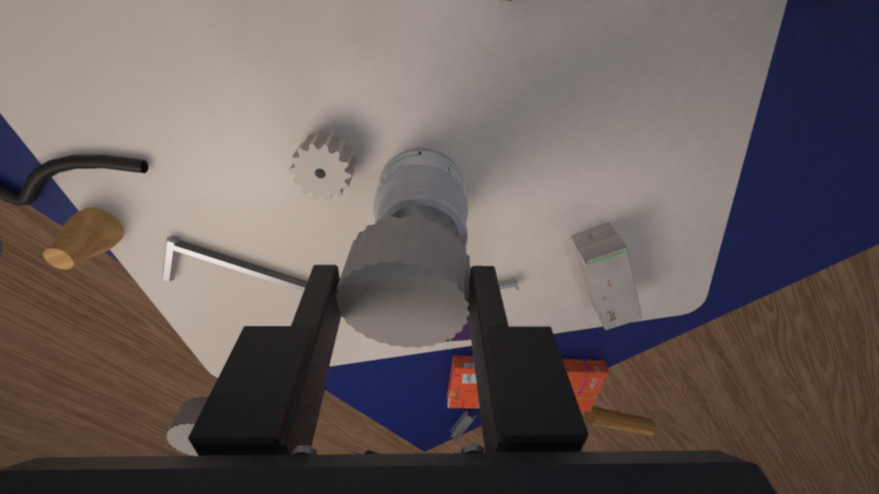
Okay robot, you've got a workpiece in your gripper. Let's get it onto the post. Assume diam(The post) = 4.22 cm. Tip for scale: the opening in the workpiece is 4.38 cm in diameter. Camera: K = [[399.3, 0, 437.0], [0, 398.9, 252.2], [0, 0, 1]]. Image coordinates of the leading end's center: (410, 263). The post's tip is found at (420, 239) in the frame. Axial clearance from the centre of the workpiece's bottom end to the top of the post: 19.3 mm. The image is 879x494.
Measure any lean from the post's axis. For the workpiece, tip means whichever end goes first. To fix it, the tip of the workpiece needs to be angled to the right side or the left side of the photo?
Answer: It needs to be angled to the left side.
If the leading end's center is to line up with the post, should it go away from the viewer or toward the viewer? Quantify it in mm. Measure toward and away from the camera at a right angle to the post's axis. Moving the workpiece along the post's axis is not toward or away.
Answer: away, 0.7 mm
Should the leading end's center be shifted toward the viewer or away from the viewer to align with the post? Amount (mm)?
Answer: away, 0.7 mm
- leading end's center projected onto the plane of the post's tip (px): (411, 237)
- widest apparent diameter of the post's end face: 91 px
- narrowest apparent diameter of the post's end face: 76 px
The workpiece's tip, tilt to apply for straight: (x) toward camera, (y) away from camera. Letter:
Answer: y
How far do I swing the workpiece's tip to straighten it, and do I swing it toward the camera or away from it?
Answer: 8.5°, away from the camera
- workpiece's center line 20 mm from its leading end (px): (403, 302)
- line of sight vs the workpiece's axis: 45.5°
